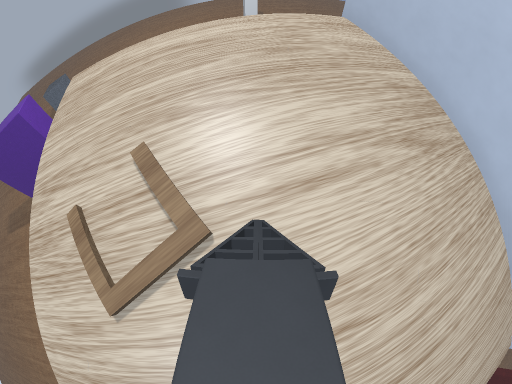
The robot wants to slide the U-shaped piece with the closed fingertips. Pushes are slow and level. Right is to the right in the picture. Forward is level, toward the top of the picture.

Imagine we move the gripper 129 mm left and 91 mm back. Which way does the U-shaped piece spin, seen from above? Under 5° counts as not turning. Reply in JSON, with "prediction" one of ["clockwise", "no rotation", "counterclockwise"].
{"prediction": "no rotation"}

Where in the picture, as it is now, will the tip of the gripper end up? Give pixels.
[116, 314]

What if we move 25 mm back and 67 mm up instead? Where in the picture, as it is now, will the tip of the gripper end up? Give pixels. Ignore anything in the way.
[259, 247]
